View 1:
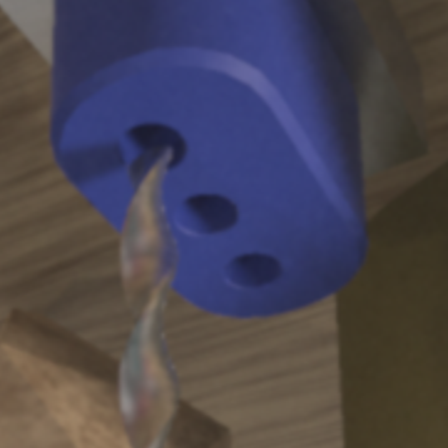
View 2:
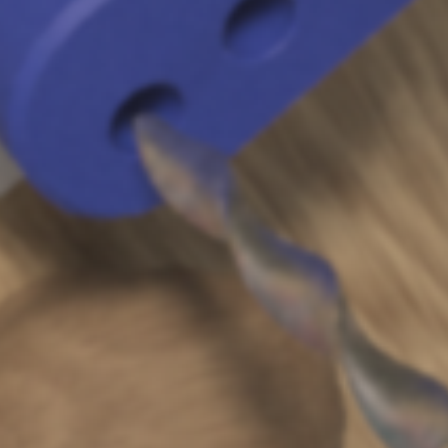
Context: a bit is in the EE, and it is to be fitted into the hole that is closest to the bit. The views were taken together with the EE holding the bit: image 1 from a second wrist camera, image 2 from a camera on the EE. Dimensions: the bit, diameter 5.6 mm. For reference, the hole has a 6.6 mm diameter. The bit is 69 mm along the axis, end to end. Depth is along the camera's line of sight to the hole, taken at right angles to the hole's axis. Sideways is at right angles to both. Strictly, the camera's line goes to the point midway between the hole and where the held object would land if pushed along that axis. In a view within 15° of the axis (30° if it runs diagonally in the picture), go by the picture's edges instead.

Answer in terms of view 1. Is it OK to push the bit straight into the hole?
Yes. It's lined up and straight, so guide it straight in.
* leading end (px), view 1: (149, 161)
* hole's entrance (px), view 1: (151, 149)
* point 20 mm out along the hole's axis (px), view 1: (151, 330)
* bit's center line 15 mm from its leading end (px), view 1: (149, 296)
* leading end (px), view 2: (156, 133)
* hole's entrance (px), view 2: (148, 120)
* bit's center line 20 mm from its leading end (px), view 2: (297, 286)
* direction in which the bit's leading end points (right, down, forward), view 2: [-0.48, -0.55, 0.69]
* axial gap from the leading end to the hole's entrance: 1.4 mm
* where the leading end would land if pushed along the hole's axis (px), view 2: (147, 123)
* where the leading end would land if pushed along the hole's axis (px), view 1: (149, 148)
